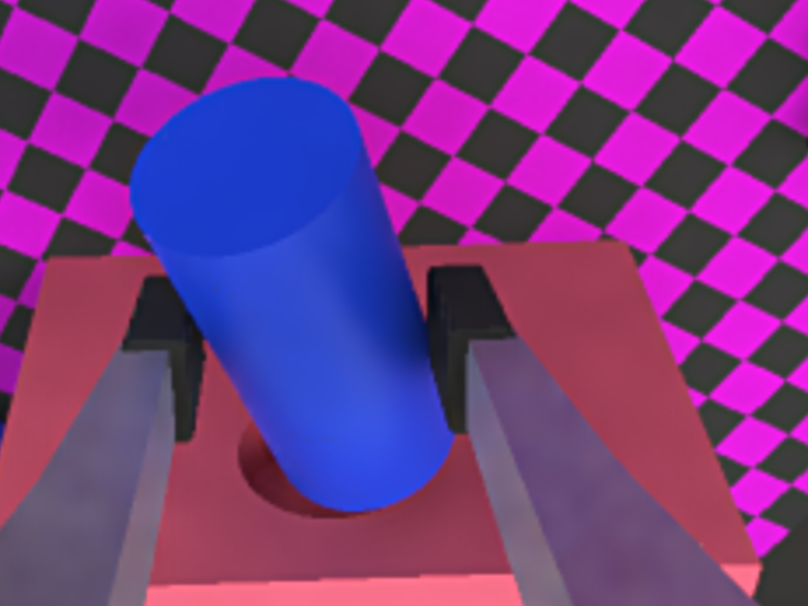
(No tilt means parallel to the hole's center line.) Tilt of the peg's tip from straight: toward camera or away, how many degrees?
Away, 15°

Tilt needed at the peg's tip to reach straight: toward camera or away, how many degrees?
Toward, 15°

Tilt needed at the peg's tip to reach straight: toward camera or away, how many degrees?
Toward, 15°

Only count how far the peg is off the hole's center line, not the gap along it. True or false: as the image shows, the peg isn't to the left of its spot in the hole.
True

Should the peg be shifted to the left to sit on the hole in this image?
Yes

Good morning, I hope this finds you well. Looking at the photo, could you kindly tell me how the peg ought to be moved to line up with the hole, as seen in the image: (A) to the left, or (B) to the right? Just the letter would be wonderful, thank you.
A

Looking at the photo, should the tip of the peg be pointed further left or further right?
It should be pointed further left.

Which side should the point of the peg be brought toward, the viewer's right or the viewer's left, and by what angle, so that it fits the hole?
The viewer's left, 14°

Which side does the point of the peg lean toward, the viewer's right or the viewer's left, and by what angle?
The viewer's right, 14°

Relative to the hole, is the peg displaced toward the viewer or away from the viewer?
Toward the viewer

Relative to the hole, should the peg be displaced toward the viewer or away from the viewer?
Away from the viewer
